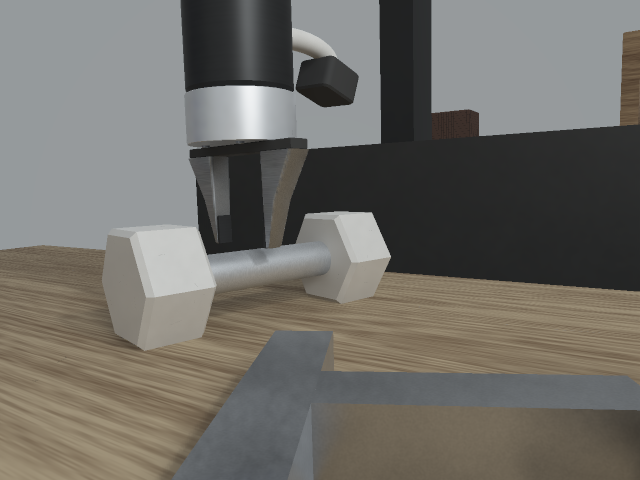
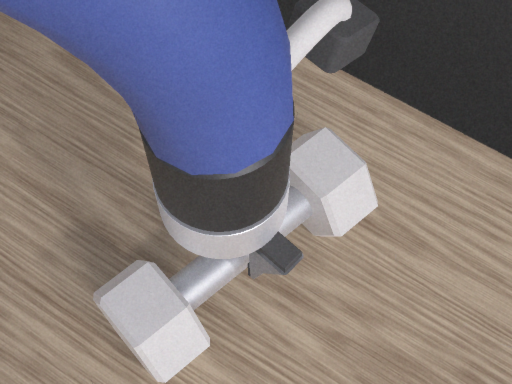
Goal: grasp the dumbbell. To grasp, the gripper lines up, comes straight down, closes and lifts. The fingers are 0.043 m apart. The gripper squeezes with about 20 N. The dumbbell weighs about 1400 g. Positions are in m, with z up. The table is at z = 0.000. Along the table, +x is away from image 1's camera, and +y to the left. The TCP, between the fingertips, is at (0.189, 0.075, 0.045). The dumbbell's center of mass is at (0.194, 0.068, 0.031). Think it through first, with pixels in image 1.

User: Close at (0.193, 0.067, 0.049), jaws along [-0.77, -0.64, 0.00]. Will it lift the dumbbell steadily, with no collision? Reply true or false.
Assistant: Open fingertips: (242, 236) and (280, 240)
Their height above the table: 0.049 m
Way in: clear.
Between the pads: nothing. They close 0.007 m short of it.
Answer: false
